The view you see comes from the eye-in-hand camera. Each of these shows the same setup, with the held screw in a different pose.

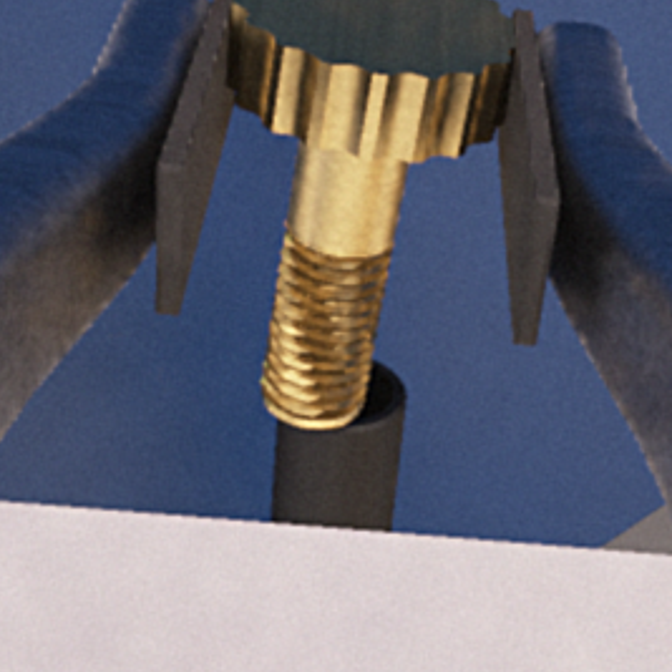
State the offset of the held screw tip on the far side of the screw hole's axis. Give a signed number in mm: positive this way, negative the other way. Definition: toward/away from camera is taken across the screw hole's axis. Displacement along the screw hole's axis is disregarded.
-9.1
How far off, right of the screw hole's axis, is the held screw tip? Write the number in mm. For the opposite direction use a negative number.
-3.0
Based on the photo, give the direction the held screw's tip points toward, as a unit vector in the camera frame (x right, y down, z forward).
[-0.17, 0.86, 0.47]
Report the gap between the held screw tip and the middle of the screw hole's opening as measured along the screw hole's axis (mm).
5.4

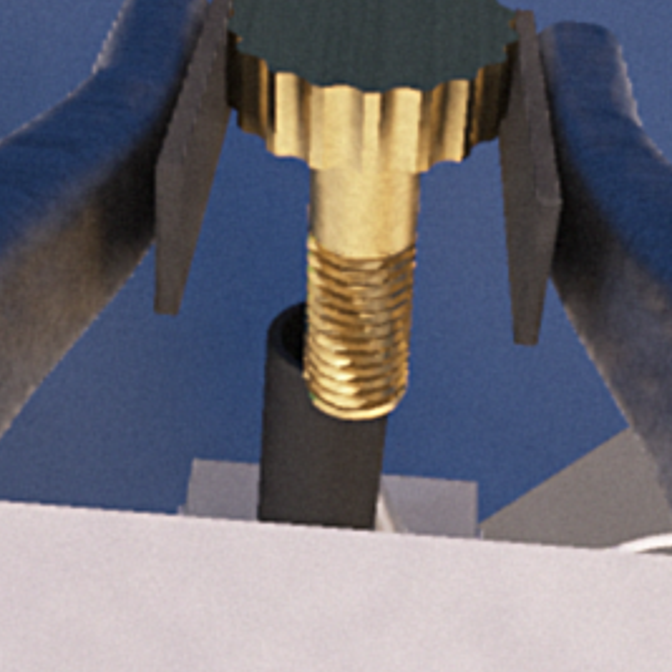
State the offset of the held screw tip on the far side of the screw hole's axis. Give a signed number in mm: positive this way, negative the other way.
-7.4
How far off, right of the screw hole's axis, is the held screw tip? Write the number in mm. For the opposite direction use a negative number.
2.8
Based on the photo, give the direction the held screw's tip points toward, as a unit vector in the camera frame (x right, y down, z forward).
[-0.06, 0.83, 0.55]
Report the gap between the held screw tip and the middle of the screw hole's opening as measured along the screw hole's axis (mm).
0.3

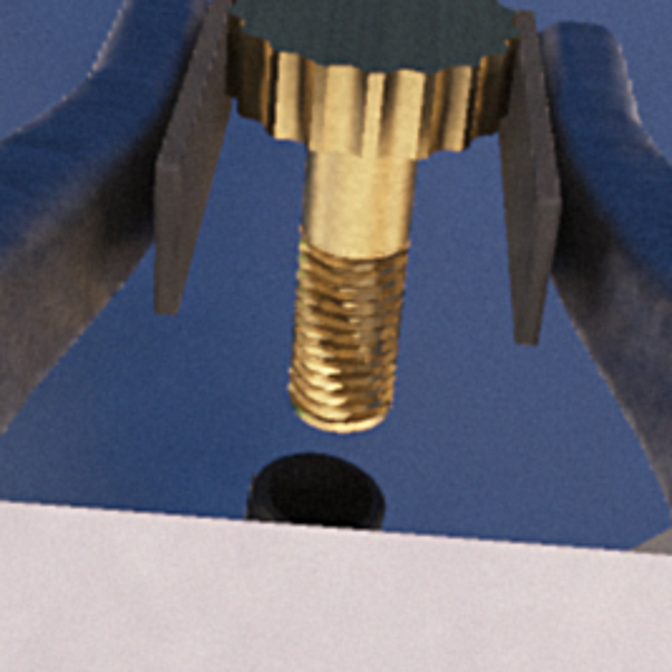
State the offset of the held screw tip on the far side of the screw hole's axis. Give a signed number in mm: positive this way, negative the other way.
1.6
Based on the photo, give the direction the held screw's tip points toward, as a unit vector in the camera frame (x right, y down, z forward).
[-0.10, 0.87, 0.48]
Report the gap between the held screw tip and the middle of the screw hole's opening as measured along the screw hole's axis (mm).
10.1

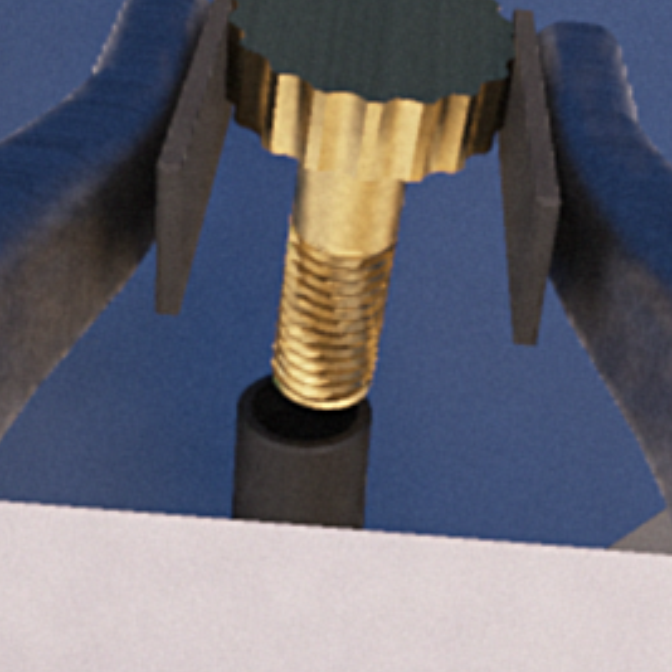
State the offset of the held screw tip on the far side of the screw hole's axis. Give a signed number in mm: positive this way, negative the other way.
2.8
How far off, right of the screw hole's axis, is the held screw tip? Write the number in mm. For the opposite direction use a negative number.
1.3
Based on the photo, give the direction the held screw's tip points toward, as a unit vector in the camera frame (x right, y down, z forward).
[-0.15, 0.80, 0.58]
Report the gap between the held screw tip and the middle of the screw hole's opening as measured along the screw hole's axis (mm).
1.8

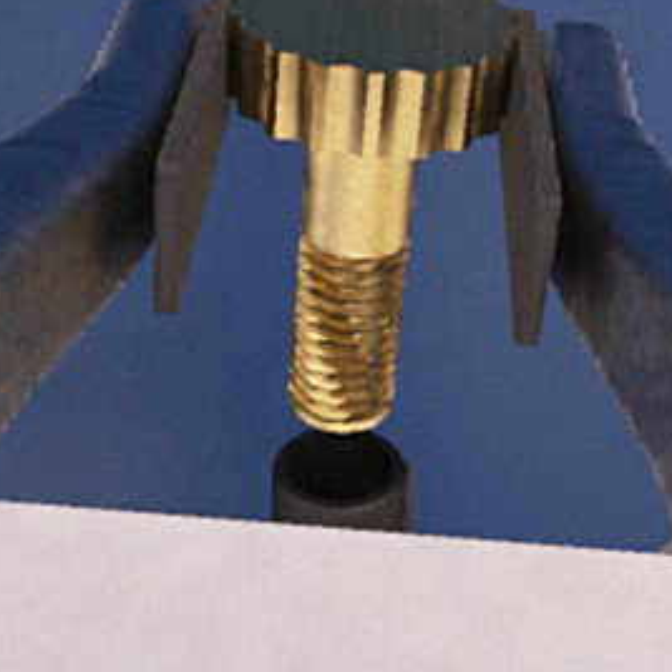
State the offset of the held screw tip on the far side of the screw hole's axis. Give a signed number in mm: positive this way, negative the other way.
-0.1
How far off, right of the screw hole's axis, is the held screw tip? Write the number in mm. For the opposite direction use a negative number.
0.0
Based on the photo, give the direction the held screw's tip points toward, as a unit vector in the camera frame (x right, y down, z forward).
[-0.10, 0.87, 0.48]
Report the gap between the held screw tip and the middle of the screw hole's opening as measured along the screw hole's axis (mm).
7.9
